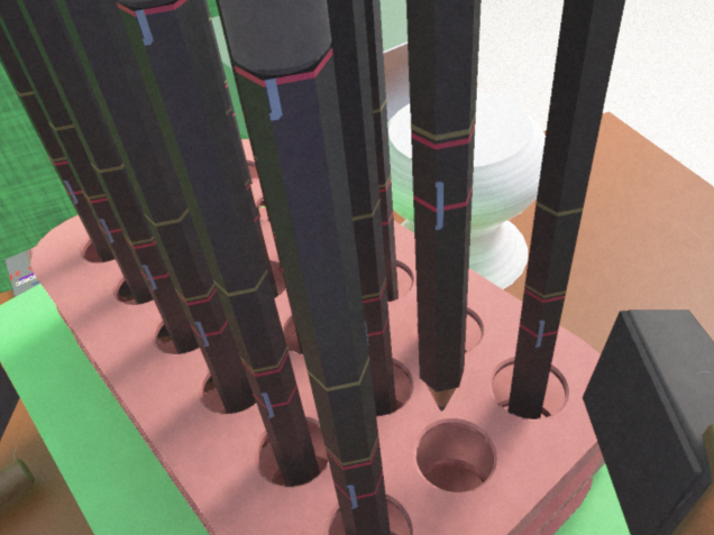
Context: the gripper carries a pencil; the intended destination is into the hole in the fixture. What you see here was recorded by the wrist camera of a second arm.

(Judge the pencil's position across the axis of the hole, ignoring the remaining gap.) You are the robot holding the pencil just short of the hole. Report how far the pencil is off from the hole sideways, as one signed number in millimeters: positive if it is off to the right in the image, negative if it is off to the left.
-2.8 mm
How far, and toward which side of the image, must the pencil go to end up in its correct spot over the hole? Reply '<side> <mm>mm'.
right 2.8mm
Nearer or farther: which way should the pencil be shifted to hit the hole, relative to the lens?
Nearer
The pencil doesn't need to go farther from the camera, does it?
No, it doesn't.
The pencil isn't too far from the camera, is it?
Yes, it is.
